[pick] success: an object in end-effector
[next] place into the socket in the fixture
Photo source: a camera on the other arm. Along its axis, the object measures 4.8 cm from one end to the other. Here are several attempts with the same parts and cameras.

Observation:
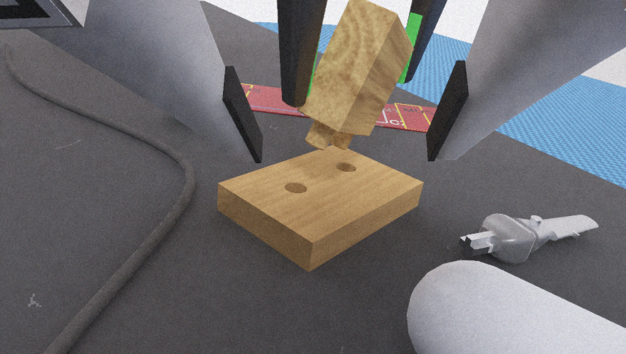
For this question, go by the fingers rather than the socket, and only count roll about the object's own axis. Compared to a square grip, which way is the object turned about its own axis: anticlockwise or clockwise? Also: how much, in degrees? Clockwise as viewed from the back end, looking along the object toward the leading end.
anticlockwise, 17 degrees
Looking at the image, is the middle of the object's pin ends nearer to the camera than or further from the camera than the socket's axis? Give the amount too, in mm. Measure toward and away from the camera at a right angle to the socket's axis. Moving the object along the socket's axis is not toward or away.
further, 0.1 mm
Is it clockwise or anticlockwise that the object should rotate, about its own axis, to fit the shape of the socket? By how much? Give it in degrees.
clockwise, 18 degrees
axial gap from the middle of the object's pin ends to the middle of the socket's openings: 12.7 mm

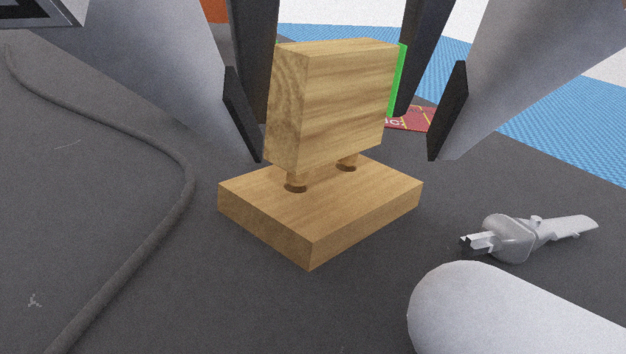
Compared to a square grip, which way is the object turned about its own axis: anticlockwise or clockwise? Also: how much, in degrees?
anticlockwise, 22 degrees
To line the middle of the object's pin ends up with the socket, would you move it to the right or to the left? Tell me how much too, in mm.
0.0 mm
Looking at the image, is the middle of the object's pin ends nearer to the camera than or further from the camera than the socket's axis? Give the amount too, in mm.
0.0 mm
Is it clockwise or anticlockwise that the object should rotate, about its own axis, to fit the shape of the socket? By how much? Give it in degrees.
0 degrees
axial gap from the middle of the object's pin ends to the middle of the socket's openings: 1.9 mm

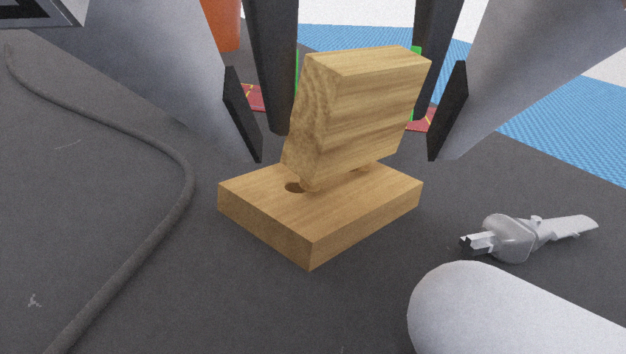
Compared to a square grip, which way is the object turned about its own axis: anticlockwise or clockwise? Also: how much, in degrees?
anticlockwise, 18 degrees
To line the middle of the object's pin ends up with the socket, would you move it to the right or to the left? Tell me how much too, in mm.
left, 5.0 mm
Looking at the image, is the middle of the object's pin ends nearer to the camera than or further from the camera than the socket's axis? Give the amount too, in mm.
nearer, 0.3 mm
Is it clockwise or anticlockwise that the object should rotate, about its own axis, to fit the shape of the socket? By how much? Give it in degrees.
anticlockwise, 1 degree
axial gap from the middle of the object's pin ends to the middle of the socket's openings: 1.1 mm

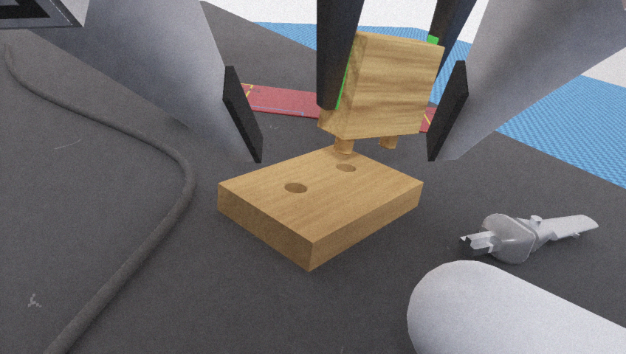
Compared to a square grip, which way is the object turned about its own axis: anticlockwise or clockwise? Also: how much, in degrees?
0 degrees
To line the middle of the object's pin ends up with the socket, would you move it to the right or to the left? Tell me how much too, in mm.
left, 15.4 mm
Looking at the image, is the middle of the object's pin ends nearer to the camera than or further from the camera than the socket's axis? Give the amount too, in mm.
further, 29.5 mm
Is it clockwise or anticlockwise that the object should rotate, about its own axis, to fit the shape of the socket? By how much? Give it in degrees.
anticlockwise, 8 degrees
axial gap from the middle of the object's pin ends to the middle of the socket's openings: 2.1 mm

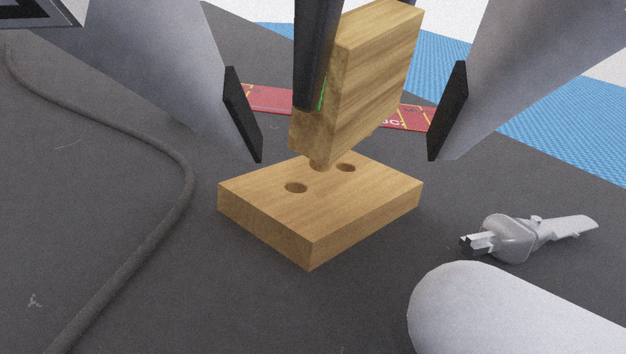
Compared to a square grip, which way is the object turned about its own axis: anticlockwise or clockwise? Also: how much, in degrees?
clockwise, 6 degrees
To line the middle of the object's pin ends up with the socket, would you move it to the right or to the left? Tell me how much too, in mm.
left, 5.7 mm
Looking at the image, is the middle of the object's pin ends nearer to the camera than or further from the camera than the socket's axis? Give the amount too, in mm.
nearer, 2.4 mm
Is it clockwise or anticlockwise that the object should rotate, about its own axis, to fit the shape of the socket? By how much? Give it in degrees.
clockwise, 9 degrees
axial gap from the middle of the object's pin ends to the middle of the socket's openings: 13.8 mm

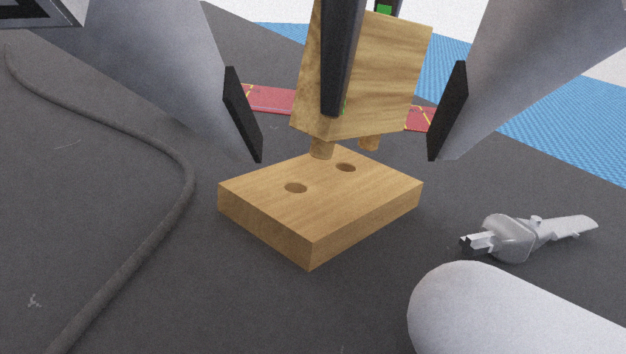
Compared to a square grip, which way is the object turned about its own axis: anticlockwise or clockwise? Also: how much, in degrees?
clockwise, 22 degrees
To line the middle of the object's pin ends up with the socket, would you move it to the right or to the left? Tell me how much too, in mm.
left, 6.9 mm
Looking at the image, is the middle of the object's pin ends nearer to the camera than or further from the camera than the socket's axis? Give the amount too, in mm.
nearer, 4.7 mm
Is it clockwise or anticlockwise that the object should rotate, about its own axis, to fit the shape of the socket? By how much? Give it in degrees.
clockwise, 1 degree
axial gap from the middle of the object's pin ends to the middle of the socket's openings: 13.6 mm

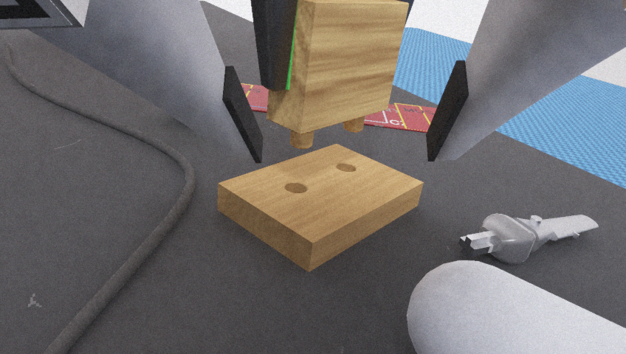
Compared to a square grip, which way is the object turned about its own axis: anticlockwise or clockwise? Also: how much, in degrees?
0 degrees
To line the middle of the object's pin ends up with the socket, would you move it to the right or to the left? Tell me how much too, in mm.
0.0 mm
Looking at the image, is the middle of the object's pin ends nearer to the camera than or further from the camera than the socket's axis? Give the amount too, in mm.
0.0 mm
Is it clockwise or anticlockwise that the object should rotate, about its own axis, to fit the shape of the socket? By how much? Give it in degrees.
0 degrees
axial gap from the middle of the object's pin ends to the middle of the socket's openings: 16.5 mm

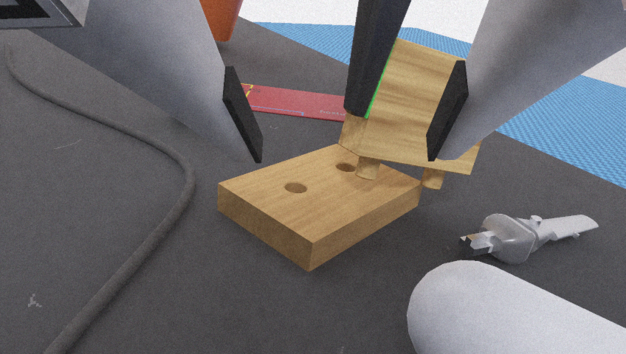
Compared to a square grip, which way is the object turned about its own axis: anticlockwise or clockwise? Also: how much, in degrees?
clockwise, 14 degrees
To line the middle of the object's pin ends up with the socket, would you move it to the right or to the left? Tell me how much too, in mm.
left, 28.4 mm
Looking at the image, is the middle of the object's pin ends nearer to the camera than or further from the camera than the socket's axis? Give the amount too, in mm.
nearer, 1.0 mm
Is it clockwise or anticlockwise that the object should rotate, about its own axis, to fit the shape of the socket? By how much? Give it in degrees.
anticlockwise, 28 degrees
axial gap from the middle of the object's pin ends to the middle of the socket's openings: 3.9 mm
